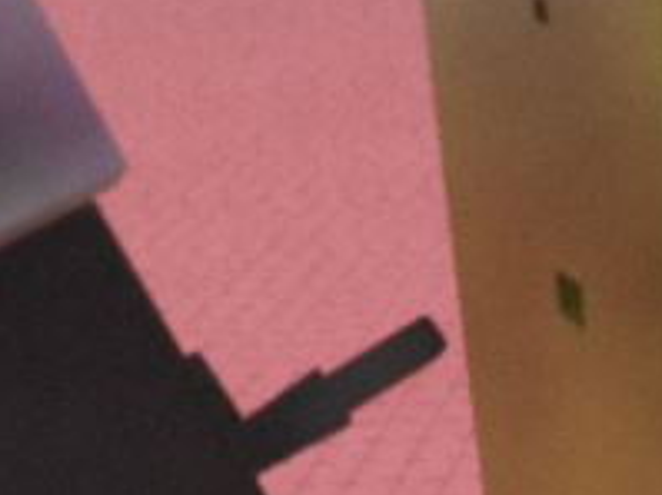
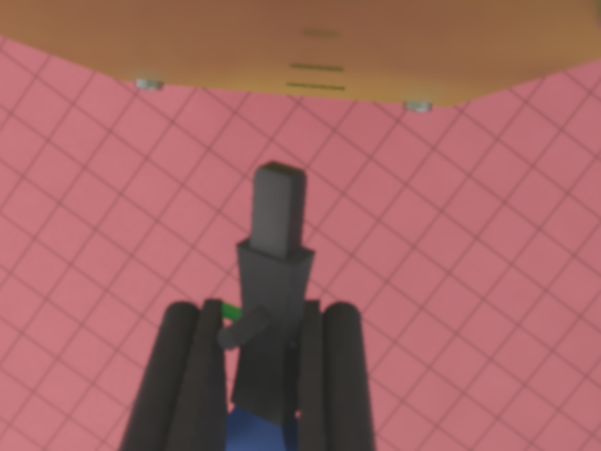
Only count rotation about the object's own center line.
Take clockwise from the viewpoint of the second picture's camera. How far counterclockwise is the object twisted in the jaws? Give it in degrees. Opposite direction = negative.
-32
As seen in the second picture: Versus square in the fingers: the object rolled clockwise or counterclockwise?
Clockwise
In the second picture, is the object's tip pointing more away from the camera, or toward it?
Toward
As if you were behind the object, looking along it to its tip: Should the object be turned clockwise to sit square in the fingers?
Yes
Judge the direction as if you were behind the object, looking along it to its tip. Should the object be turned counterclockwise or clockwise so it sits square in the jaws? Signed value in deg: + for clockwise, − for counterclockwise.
32
